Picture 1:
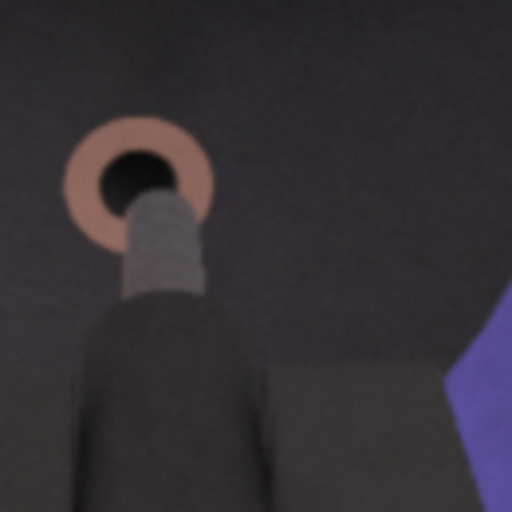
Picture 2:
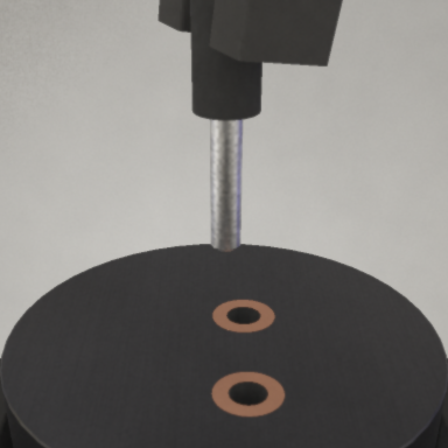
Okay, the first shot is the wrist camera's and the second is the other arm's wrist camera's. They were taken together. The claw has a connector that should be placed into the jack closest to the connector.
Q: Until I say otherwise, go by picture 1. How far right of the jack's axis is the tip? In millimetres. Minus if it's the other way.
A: 1
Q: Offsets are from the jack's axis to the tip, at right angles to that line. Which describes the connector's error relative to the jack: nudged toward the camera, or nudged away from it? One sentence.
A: It's nudged toward the camera.
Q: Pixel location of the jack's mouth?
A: (138, 186)
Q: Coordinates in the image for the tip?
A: (160, 219)
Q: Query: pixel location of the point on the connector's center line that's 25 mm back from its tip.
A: (170, 436)
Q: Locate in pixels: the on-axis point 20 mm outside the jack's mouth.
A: (142, 334)
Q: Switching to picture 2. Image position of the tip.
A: (225, 246)
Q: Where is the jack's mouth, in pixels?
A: (243, 315)
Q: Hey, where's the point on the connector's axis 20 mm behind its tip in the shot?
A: (226, 93)
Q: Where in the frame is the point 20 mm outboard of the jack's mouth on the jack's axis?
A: (246, 179)
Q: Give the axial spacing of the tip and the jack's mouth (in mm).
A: 11 mm
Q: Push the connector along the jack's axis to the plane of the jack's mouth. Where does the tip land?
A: (225, 315)
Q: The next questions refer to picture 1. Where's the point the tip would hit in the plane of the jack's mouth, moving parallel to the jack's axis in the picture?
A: (157, 149)
